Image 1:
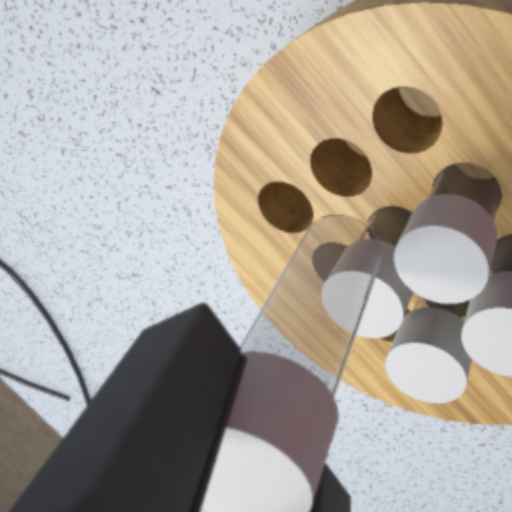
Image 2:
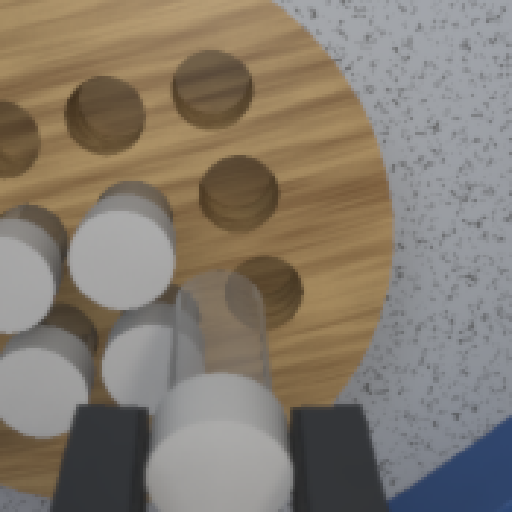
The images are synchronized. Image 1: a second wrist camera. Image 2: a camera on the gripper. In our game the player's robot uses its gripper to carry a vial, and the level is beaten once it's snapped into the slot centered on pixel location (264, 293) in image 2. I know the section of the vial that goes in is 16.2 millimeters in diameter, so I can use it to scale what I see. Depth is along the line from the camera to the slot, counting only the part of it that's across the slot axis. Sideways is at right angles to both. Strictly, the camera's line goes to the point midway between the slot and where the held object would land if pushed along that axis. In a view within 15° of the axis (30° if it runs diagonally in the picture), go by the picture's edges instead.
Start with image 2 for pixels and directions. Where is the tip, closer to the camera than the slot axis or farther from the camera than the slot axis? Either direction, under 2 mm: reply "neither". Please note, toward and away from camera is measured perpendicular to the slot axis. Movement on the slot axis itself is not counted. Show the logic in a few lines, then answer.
Image 2: tip at [219, 307], slot at [264, 293]
Image 1: tip at [344, 246], slot at [406, 121]
Let g be the gap along the axis, d the offset away from image 2's camera, and s the offset to the right in image 2
s ≈ -9.0 mm
In image 2 it looks 1.3 mm out along the axis: 0.34 g + 0.94 d + 0.06 s = 1.3
In image 1 it looks 27.6 mm out along the axis: 0.47 g - 0.78 d - 0.4 s = 27.6
Solving: g = 33.9 mm, d = -10.3 mm
So: closer
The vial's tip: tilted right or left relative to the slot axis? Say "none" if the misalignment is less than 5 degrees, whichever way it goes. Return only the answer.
none
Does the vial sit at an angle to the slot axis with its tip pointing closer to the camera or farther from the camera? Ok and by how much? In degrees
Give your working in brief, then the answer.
If it were straight, the vial would be seen about 20° from end-on
It's seen about 27° from end-on
Its back end leans 27 - 20 = 7° farther from the camera, so its tip points closer to the camera
So: closer, 7 degrees
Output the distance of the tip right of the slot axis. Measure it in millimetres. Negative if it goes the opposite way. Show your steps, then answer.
Tip at [219, 307], slot at [264, 293]
Gap along the axis ≈ 33.9 mm
Pushed straight in, it lands at [217, 253]
Its miss has a component of 42.2 px left
Scale that way ≈ 4.68 px/mm
Offset = 42.2 / 4.68 = 9.0 mm
So: -9.0
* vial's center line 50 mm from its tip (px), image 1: [245, 462]
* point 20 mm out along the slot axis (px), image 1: [381, 159]
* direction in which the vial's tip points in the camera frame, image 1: [0.21, -0.50, 0.84]
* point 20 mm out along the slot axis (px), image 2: [269, 326]
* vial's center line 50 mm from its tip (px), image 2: [219, 468]
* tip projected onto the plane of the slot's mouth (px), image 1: [391, 168]
